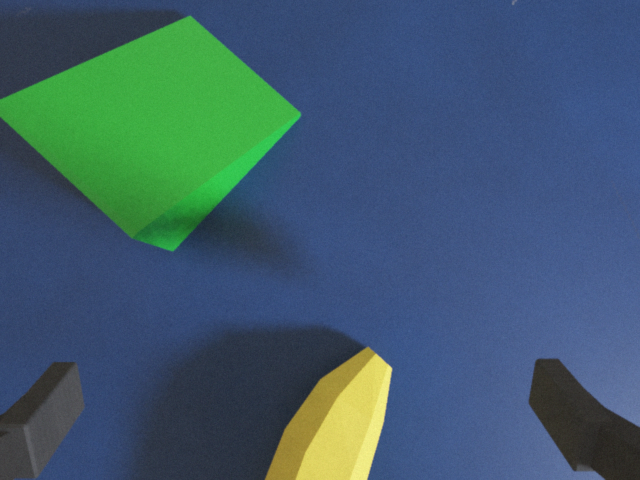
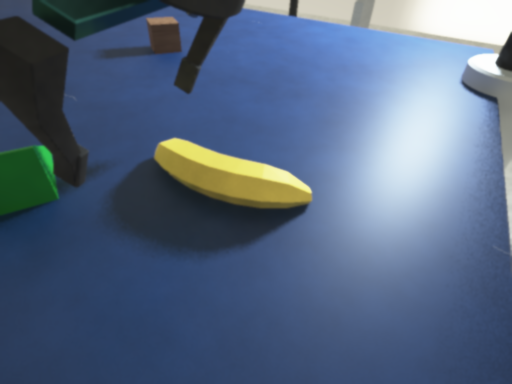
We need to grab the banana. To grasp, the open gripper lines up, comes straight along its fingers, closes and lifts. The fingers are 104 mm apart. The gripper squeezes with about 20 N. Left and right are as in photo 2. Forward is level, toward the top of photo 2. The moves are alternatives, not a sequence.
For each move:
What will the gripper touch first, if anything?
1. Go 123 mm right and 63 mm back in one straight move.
Nothing
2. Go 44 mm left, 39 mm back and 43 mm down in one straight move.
The table
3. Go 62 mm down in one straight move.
The table
